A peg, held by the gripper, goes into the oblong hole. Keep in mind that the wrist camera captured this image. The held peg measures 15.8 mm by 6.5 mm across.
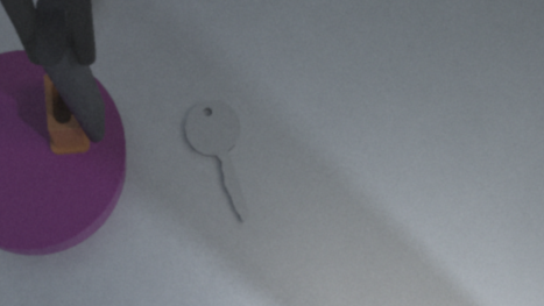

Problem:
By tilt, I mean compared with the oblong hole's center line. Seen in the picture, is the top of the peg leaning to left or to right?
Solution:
left
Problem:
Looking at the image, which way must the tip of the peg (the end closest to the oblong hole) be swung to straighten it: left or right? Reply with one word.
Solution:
left
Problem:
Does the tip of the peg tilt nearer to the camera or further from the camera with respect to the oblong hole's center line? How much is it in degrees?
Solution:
Further, 5°
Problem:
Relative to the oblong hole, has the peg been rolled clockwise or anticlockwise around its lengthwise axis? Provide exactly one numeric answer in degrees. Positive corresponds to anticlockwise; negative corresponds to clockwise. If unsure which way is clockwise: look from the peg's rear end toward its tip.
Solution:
-6
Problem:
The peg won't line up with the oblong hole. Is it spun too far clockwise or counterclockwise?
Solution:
It's spun 6° too far clockwise.
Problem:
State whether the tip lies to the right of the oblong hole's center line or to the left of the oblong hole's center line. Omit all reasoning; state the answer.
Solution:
Right
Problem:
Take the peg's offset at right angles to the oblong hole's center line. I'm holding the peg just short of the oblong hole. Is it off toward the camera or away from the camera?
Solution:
It's off toward the camera.
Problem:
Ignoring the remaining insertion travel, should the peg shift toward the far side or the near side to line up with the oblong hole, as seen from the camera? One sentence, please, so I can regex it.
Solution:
It should shift toward the far side.
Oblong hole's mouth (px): [61, 101]
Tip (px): [95, 120]
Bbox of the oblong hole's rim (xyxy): [51, 79, 71, 122]
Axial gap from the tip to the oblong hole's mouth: 1 mm
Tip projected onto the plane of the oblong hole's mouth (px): [95, 121]
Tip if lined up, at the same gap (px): [61, 99]
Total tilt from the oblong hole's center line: 7°
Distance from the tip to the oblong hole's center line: 15 mm
